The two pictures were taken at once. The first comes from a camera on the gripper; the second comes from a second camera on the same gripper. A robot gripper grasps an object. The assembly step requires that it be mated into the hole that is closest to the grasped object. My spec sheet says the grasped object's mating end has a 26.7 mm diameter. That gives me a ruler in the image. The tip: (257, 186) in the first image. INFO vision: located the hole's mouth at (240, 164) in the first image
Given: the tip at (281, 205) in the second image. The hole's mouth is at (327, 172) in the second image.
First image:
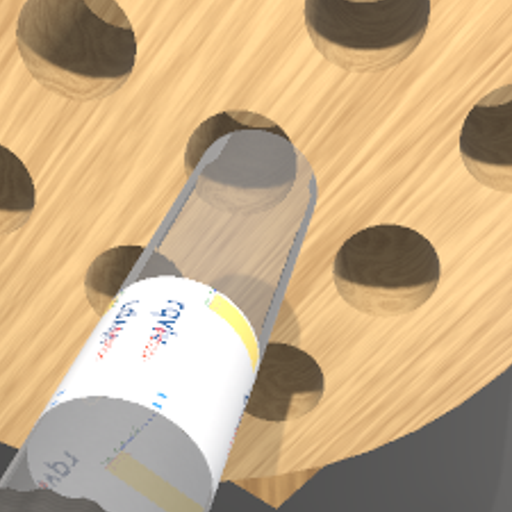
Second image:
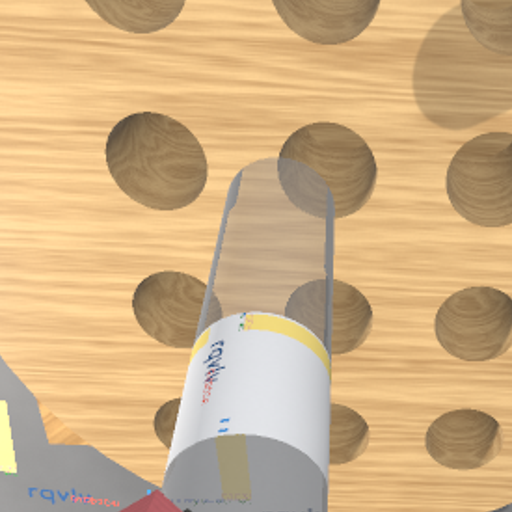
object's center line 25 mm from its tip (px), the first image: (231, 239)
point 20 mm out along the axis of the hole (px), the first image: (231, 201)
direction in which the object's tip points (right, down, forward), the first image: [0.18, -0.55, 0.81]
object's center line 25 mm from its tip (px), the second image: (274, 259)
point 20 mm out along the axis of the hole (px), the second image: (320, 200)
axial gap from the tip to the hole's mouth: 26.4 mm
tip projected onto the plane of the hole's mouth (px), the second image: (293, 167)
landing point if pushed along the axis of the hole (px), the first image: (266, 138)
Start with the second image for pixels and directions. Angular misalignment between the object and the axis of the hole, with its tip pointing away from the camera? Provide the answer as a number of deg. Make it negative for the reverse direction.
-4
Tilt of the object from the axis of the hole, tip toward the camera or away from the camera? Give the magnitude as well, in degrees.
4 degrees toward
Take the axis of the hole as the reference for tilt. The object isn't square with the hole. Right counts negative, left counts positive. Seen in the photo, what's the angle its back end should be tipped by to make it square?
5°
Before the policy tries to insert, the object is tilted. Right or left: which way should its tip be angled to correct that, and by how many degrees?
Right, 5 degrees
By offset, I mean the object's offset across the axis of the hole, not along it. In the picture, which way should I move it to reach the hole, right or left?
right
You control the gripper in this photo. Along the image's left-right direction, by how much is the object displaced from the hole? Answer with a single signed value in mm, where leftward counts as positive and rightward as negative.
+9.2 mm
